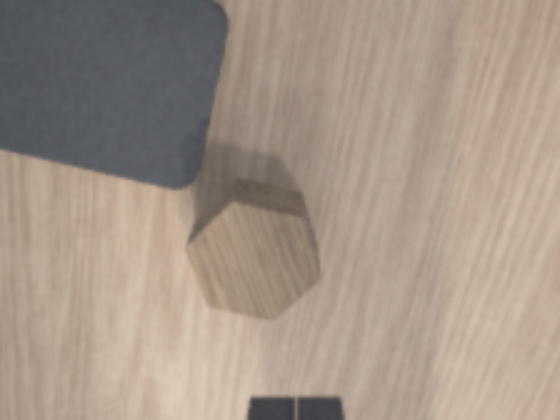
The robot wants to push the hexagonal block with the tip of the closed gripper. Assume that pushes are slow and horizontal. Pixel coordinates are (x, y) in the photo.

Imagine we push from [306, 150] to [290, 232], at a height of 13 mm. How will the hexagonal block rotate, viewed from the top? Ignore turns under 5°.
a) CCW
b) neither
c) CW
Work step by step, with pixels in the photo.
In the photo, it goes mostly down.
The center of mass is at [255, 248].
The push's line passes right of the center of mass.
Pushing down, right of the center of mass, turns it clockwise.
Answer: c
